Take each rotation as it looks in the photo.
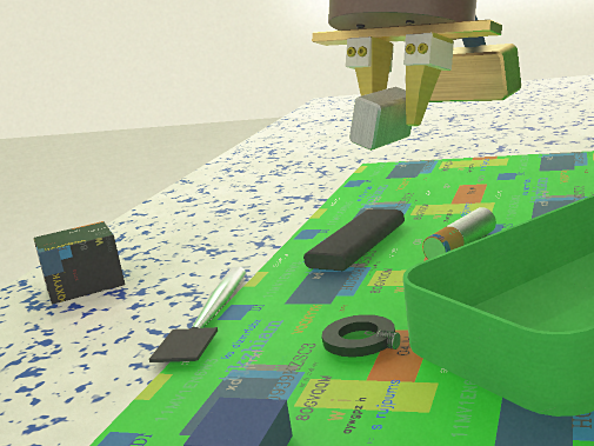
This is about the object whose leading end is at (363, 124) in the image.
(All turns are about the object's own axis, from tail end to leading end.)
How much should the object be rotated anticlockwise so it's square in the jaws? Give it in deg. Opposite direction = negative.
18.1
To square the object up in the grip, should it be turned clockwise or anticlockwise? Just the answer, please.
anticlockwise
